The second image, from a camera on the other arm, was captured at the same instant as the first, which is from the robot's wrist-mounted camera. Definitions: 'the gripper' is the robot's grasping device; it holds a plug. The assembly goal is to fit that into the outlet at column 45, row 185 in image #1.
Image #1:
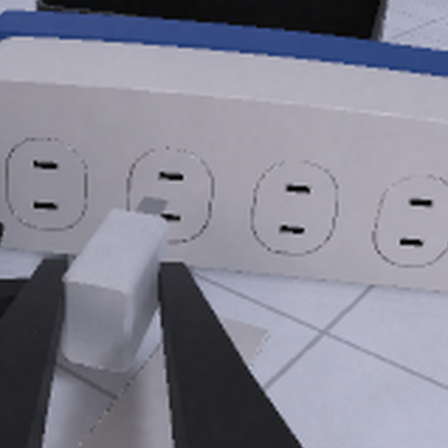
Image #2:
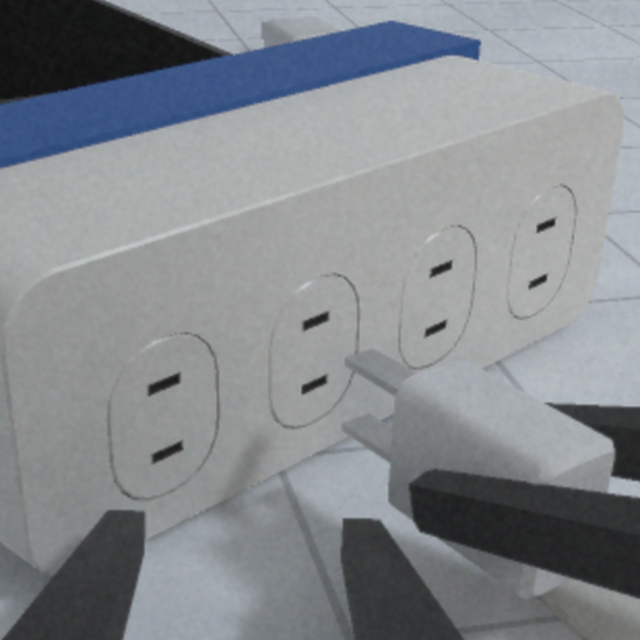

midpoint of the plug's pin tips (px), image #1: (154, 221)
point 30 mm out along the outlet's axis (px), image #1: (20, 237)
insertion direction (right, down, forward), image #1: [0.11, -0.51, 0.85]
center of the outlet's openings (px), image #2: (165, 418)
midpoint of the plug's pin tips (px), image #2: (355, 388)
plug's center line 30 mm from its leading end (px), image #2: (475, 463)
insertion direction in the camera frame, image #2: [-0.70, -0.41, 0.58]
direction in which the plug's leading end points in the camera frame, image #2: [-0.59, -0.46, 0.67]
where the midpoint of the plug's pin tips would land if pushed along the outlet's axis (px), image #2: (304, 364)
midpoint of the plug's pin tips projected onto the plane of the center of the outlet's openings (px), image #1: (159, 200)
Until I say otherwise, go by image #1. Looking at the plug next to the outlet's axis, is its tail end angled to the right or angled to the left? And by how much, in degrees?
left, 8 degrees
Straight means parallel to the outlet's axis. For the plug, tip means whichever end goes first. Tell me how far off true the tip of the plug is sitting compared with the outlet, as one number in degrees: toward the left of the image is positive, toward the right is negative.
-8°
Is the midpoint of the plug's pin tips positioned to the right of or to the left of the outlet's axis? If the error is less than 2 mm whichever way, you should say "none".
right
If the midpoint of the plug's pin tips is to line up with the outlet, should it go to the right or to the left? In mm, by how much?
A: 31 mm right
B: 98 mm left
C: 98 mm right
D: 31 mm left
D
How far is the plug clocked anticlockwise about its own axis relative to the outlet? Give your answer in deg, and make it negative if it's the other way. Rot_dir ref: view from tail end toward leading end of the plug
0
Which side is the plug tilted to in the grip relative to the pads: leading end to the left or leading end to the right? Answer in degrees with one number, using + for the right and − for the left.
16
